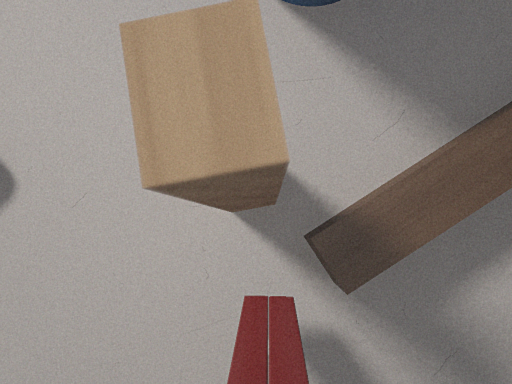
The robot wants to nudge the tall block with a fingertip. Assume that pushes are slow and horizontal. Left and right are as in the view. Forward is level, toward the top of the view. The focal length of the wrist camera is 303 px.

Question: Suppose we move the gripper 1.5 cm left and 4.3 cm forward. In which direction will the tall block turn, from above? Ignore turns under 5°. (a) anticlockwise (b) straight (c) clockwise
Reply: c
